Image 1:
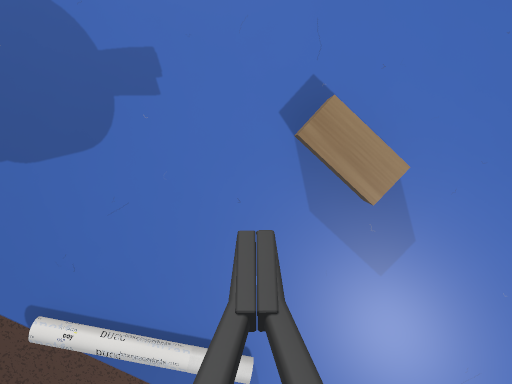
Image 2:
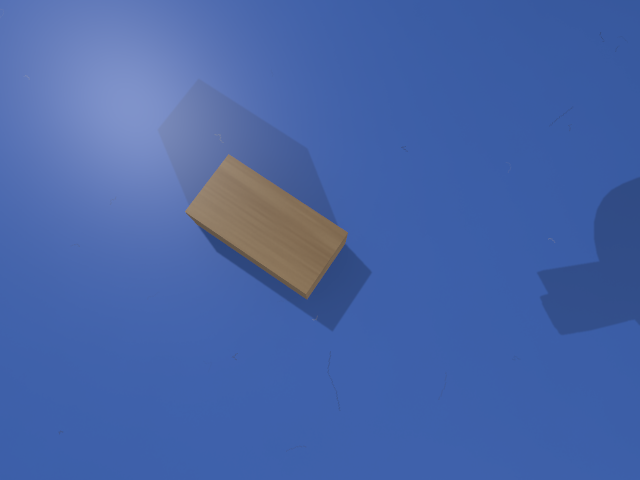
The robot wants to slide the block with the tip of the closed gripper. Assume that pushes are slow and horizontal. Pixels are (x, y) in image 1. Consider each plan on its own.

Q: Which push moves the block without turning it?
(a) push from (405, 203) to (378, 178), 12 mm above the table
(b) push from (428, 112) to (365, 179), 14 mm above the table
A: (a)

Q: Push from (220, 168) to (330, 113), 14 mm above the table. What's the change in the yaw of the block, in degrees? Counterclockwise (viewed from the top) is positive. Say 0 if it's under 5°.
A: -31

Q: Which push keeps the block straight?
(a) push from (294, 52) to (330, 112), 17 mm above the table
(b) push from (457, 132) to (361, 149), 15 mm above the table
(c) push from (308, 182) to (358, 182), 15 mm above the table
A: (a)
